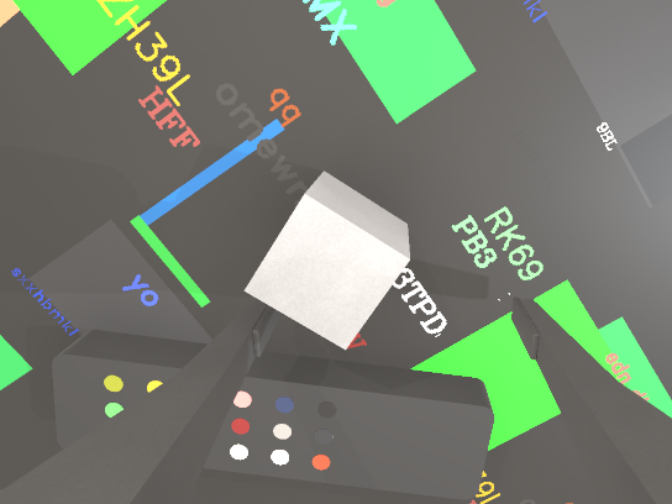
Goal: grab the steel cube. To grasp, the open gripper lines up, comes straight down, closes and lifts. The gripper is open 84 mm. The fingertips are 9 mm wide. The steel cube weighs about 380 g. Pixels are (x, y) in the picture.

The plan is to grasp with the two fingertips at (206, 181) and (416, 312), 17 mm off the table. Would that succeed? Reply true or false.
true
